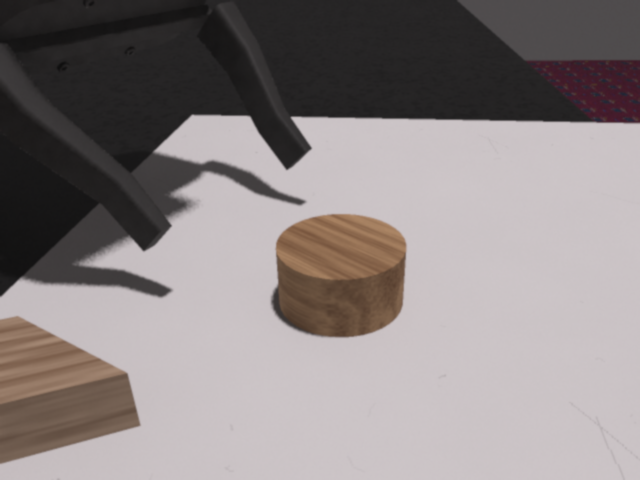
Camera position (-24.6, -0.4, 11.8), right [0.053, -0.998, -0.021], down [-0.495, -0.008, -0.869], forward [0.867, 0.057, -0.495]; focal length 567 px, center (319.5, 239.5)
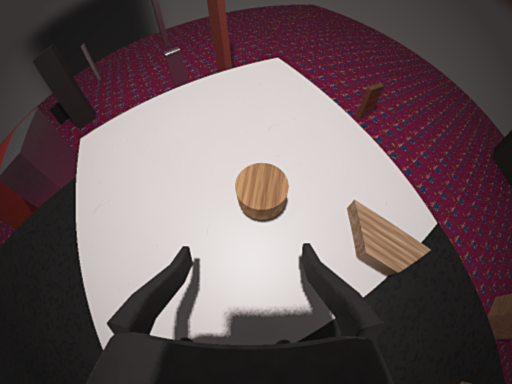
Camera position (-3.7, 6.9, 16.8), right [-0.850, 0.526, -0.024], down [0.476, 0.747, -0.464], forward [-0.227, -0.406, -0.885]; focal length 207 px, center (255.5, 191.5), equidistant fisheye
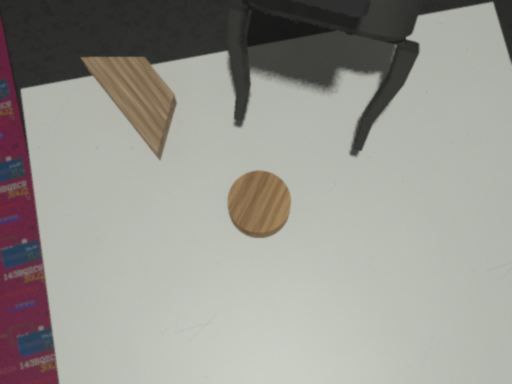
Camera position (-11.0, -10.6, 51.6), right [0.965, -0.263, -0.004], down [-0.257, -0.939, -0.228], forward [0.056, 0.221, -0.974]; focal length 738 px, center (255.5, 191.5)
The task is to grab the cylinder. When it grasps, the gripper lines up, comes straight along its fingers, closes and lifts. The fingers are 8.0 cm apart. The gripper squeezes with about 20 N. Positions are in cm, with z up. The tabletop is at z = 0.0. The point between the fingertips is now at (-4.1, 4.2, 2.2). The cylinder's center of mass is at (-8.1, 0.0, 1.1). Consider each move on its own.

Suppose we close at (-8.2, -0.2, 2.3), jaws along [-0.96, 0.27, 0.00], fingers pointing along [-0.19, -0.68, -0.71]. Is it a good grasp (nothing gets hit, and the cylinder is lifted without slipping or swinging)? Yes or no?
Yes

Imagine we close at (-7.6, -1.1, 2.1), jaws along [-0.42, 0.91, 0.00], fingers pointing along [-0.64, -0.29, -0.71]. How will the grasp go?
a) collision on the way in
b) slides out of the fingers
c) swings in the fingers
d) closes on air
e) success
e

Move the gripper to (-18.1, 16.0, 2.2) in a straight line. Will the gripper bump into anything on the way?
Yes
